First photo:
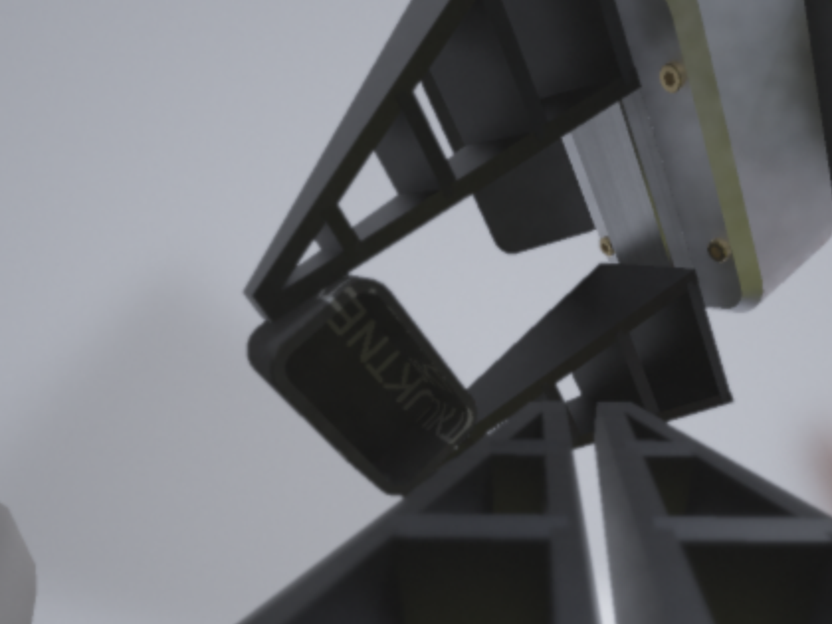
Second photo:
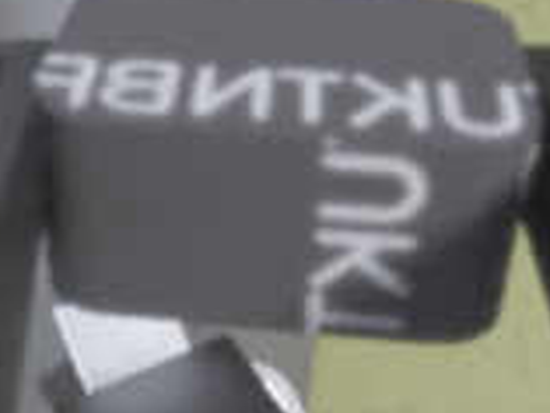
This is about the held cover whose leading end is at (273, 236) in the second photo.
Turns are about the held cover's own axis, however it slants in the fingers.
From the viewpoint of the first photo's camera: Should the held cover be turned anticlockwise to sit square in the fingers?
No

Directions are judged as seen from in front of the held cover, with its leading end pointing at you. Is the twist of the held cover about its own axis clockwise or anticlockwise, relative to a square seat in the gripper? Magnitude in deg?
Anticlockwise, 7 deg

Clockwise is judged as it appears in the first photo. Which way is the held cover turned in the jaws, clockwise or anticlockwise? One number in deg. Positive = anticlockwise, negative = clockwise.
+7
